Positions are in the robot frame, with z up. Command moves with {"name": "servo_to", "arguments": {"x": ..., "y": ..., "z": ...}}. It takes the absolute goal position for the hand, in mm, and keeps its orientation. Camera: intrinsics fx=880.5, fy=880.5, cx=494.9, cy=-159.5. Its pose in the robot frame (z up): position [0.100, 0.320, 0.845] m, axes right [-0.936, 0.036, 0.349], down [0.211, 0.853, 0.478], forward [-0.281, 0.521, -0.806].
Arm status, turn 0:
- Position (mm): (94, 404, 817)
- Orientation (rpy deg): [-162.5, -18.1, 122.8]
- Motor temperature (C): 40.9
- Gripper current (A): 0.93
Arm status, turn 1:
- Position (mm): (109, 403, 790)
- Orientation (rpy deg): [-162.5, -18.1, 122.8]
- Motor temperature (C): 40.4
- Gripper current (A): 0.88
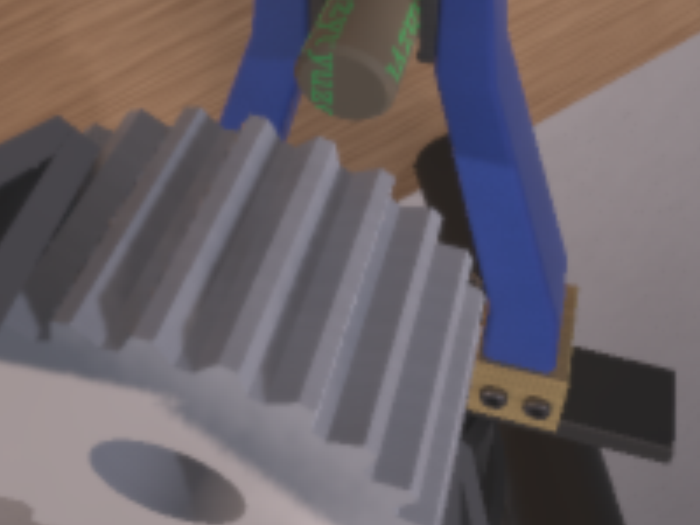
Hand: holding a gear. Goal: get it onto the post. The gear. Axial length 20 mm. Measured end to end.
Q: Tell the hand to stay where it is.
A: {"name": "servo_to", "arguments": {"x": 109, "y": 403, "z": 790}}
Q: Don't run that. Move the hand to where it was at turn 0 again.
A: {"name": "servo_to", "arguments": {"x": 94, "y": 404, "z": 817}}
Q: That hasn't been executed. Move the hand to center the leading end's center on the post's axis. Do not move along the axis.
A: {"name": "servo_to", "arguments": {"x": 109, "y": 403, "z": 790}}
